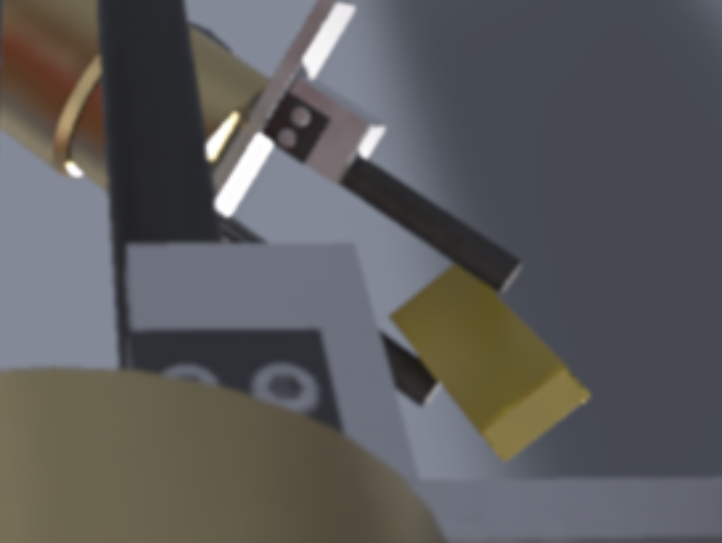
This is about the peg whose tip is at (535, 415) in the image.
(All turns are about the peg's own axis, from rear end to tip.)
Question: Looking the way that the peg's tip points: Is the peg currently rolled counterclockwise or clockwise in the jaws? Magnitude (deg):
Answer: Counterclockwise, 22°

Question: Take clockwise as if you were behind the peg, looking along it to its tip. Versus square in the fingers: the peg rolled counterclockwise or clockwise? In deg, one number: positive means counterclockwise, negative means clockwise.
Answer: 22

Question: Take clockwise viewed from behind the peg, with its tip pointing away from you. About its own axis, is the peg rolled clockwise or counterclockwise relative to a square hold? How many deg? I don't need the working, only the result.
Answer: Counterclockwise, 22°

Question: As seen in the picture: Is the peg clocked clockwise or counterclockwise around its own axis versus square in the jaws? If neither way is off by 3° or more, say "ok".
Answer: Clockwise
